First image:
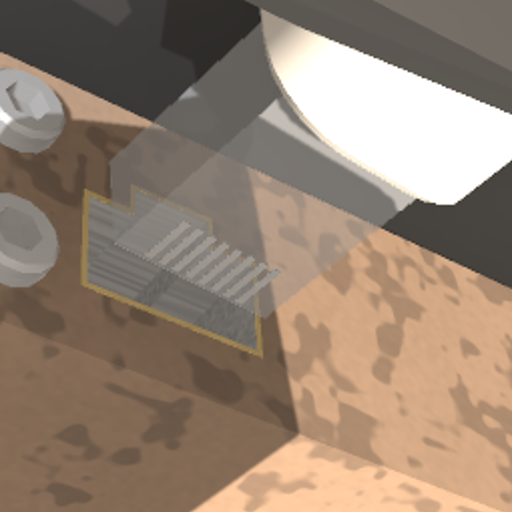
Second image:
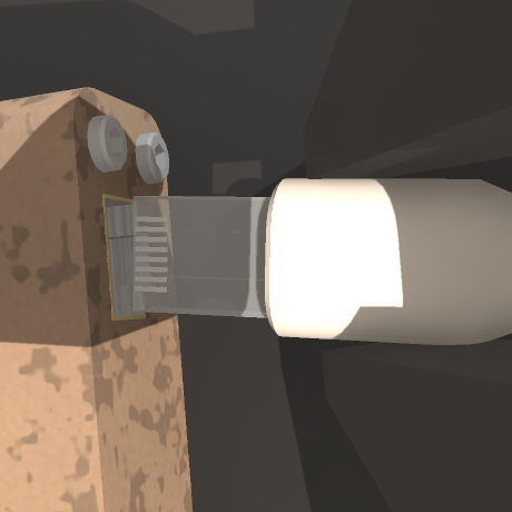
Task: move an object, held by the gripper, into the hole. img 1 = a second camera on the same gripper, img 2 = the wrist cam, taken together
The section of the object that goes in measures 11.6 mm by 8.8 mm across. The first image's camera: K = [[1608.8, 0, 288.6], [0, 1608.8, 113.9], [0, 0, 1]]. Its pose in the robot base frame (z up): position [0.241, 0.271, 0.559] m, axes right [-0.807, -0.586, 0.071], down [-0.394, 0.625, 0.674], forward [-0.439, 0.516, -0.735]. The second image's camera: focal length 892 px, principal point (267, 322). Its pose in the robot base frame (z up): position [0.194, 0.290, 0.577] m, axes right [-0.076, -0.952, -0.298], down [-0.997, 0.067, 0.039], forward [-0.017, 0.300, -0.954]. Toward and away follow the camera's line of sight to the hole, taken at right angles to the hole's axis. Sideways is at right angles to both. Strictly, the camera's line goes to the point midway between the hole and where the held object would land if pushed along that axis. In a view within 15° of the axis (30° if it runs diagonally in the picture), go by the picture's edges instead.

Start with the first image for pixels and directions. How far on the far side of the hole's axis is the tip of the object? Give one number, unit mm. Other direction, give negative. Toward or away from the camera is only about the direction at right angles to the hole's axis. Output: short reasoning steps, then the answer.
The first image: tip at (184, 242), hole at (173, 273)
The second image: tip at (144, 253), hole at (124, 258)
Let g be the gap along the axis, d the offset away from the first image's camera, and s the offset to the right in the first image
s ≈ -0.8 mm
In the first image it looks 1.8 mm out along the axis: 0.79 g + 0.62 d = 1.8
In the second image it looks -0.3 mm across the axis (down is positive): 0.59 d + 0.81 s = -0.3
Solving: g = 1.8 mm, d = 0.6 mm
So: 0.6
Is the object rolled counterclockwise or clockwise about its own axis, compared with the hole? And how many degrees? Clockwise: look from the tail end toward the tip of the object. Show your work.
Across its tip, its midline runs from (108, 203) to (256, 279)
Matched to the hole, that would run from (108, 200) to (256, 282)
So it's rolled about 2° counterclockwise
So: 2 degrees counterclockwise
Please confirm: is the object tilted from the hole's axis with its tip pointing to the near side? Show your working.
If it were straight, the object would be seen about 53° from end-on
It's seen about 58° from end-on
Its tail end leans 58 - 53 = 5° to the far side, so its tip points to the near side
So: yes
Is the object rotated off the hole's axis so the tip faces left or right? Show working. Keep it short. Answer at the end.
Tip at (184, 242)
10 mm back along its center line: (297, 147)
If it were straight, that would be at (281, 140)
The difference has a component of 15.9 px right
At about 17.49 px/mm, that's 15.9 / 17.49 = 0.9 mm
Its tail end leans asin(0.9 / 10) = 5° that way, so its tip points left
So: left
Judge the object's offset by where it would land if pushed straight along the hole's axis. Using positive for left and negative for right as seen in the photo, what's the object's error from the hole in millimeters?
+0.8 mm
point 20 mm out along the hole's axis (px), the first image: (375, 61)
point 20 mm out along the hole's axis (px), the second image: (310, 240)
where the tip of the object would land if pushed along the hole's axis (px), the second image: (128, 255)
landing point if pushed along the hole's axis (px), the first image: (167, 260)
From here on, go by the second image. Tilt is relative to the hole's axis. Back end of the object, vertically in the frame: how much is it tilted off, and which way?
7°, down
